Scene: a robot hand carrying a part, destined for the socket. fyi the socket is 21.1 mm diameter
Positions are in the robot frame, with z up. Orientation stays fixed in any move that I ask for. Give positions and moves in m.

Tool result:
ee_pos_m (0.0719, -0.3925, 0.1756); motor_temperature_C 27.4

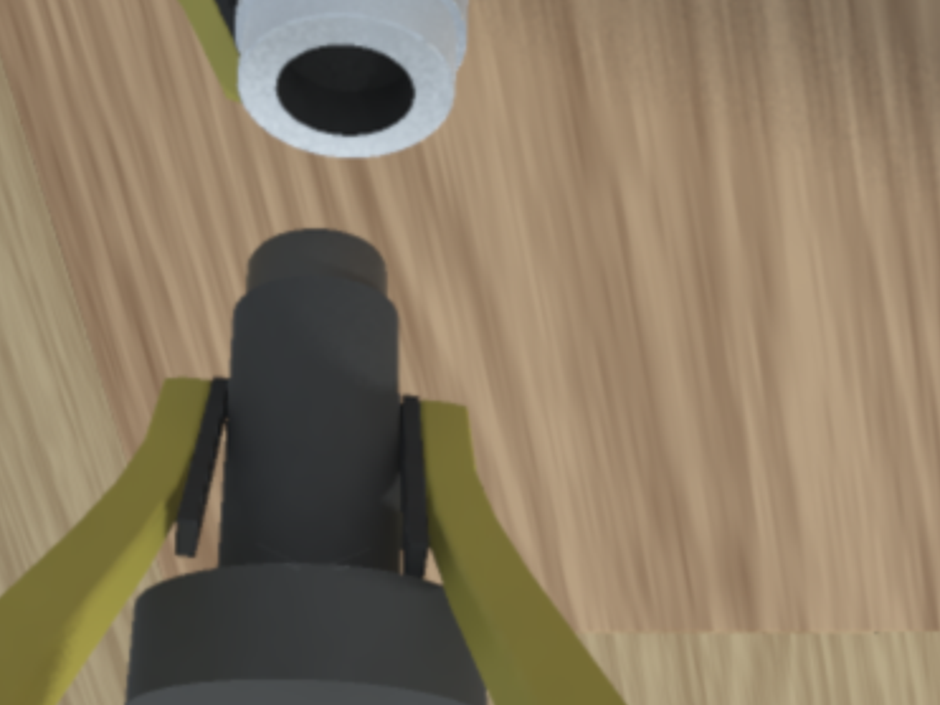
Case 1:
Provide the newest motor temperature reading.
27.4 C

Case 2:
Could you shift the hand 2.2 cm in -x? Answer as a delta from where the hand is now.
(-0.0220, 0.0000, 0.0000)
